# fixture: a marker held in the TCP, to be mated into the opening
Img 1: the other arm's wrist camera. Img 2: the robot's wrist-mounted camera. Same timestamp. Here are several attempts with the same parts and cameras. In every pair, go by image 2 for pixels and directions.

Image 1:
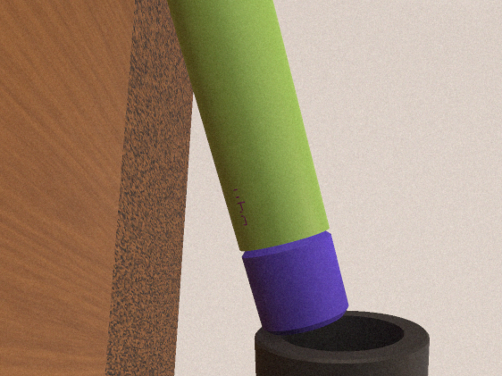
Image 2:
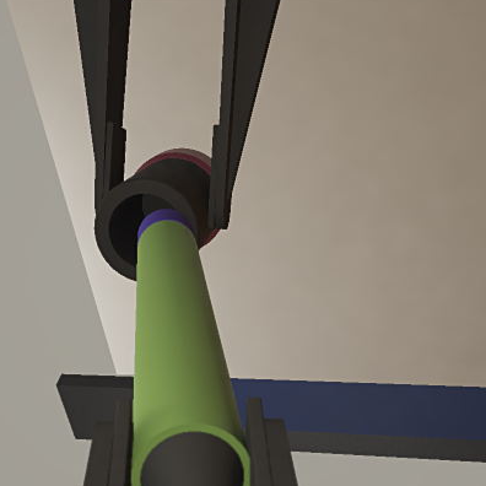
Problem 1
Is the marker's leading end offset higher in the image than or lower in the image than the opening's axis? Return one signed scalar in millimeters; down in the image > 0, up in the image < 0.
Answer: 0.3
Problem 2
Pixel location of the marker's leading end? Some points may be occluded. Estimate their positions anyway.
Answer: (165, 235)
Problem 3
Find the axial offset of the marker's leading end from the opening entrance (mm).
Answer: 1.6

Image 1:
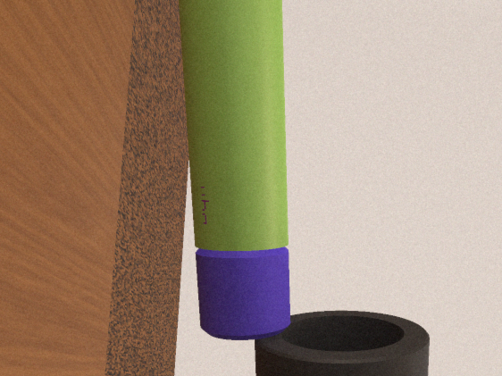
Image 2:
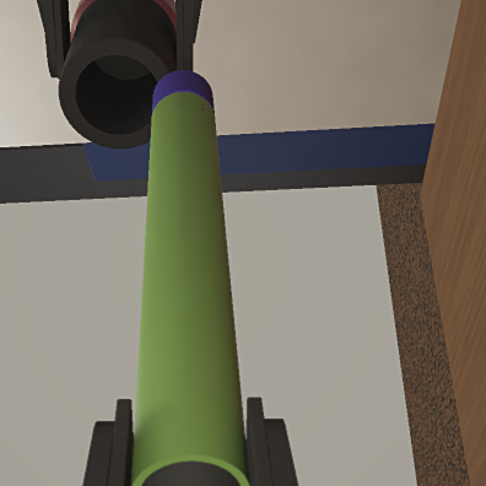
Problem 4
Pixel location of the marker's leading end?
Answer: (183, 97)
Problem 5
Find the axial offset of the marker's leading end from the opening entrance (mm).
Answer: 0.2

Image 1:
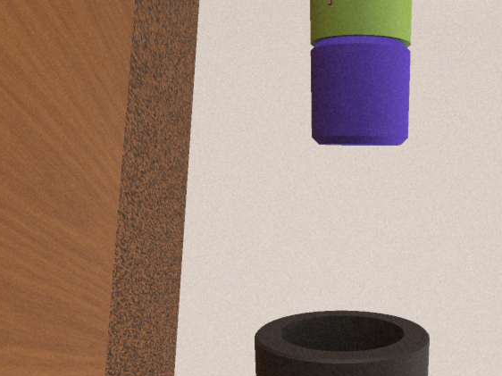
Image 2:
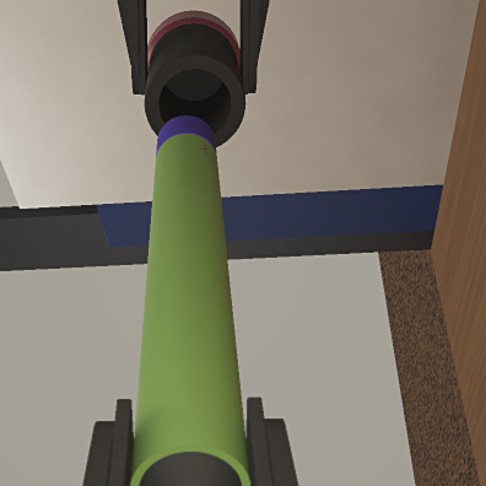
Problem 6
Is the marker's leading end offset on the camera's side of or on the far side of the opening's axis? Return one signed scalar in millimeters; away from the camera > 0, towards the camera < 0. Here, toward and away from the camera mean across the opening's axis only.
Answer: 0.2
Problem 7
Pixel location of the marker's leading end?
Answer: (186, 142)
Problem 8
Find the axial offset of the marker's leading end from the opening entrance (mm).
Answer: 28.3

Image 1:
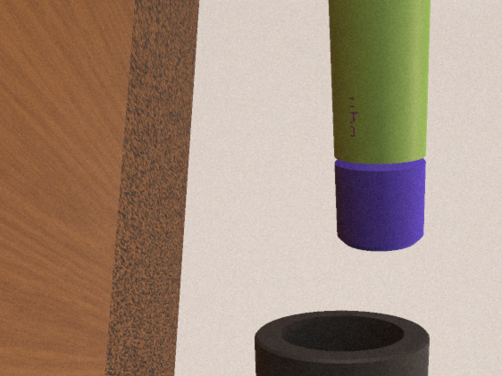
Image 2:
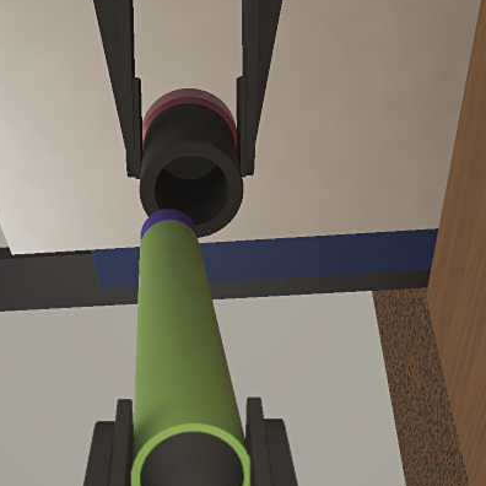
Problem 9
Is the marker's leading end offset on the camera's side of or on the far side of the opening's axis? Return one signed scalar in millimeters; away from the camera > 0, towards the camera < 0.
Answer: 6.4
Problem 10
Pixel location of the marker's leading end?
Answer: (168, 235)
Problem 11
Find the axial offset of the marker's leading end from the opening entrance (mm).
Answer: 13.8
